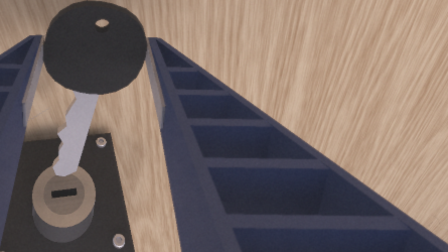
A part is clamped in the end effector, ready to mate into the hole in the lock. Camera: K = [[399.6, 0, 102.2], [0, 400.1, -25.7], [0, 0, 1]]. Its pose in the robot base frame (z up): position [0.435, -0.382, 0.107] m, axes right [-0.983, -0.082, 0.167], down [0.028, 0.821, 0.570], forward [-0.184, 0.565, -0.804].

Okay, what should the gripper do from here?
Tilt the part's tail end 9.5 degrees left and 11.7 degrees towards the camera, pivoting on its tip. Turn it 9.5 degrees counterclockwise, as seen from its tail end. Shift the part 1.5 mm right and 5.9 mm away from the camera. Then push it straight in.
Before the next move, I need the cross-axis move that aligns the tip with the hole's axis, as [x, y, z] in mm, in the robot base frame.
[-2.3, 0.0, -5.7]
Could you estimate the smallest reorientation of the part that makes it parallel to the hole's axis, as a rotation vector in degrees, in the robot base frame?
[-10, 0, 11]
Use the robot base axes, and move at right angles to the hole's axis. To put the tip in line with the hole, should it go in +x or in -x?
-x
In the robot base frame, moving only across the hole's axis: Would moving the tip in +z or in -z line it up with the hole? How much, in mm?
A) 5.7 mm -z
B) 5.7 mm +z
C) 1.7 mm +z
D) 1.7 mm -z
A
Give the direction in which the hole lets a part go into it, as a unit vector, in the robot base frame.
[0.00, 1.00, 0.00]
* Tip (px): [60, 172]
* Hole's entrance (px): [64, 193]
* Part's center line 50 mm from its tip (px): [97, 39]
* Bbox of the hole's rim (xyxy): [51, 187, 77, 198]
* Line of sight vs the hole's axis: 26.7 degrees
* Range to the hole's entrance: 16.5 cm
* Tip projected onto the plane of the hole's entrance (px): [59, 210]
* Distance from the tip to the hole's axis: 6.1 mm
